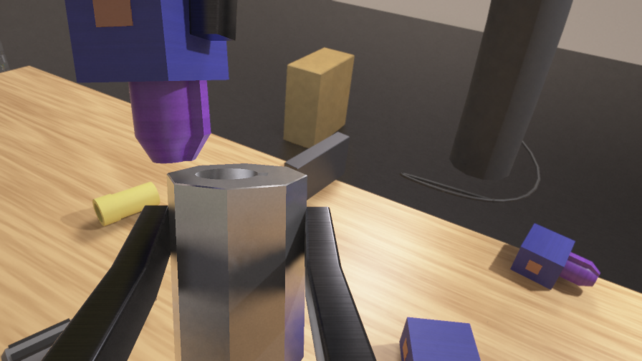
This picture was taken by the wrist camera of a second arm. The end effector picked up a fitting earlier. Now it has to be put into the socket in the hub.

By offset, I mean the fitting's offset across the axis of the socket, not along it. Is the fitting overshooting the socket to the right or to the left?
left
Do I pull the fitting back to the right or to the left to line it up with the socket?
right
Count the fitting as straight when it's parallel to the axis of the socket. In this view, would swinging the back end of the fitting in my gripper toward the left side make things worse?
Yes
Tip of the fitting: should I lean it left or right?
Left.
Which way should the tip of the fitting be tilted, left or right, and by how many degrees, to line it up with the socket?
Left, 3 degrees
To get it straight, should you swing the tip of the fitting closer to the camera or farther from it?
closer
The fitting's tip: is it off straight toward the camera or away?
Away, by 2°.
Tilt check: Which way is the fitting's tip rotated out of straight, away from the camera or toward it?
The tip is rotated 2° away from the camera.
